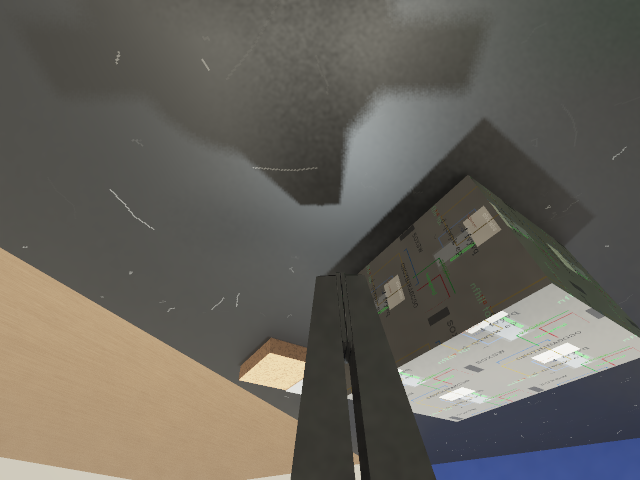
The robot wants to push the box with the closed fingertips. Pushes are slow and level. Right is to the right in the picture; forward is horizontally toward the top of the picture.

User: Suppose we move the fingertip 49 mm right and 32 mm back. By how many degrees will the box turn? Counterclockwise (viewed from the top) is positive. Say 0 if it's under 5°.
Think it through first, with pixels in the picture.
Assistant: The push goes from [339, 285] to [440, 325].
In the picture, it goes mostly right.
The center of mass is at [461, 316]. Projected to the push's height, it's at [471, 338].
The push's line passes through the center of mass.
Pushing right, through the center of mass, slides it with almost no turn.
Answer: 0

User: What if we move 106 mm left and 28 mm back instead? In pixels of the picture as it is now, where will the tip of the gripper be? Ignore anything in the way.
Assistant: [100, 332]

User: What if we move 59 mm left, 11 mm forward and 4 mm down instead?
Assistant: [180, 264]
